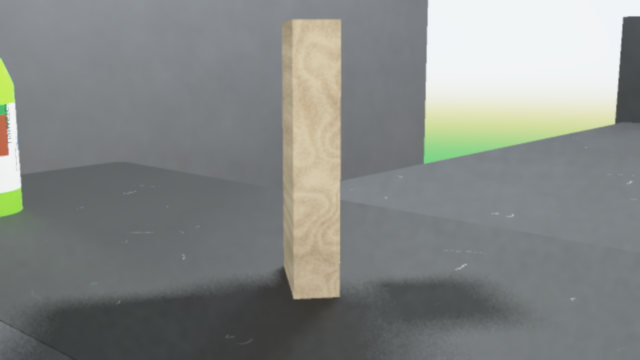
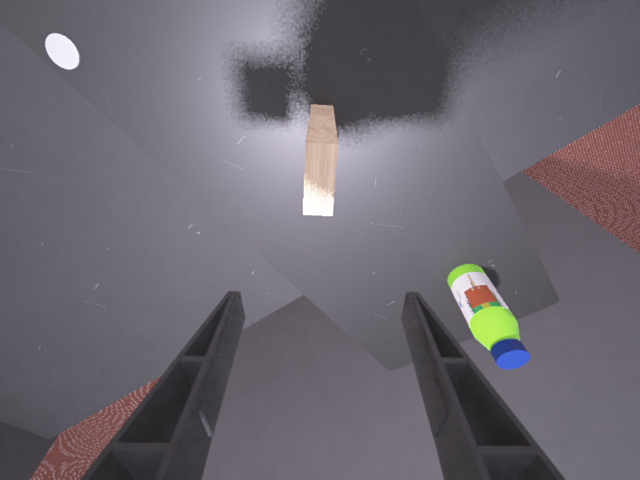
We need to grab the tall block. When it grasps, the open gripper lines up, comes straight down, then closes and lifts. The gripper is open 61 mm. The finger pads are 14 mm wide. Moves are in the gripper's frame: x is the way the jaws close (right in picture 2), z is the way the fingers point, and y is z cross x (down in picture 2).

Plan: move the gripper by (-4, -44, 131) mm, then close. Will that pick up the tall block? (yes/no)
no

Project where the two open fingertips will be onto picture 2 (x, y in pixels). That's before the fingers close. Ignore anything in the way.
(270, 109) and (364, 109)

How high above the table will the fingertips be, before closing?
84 mm
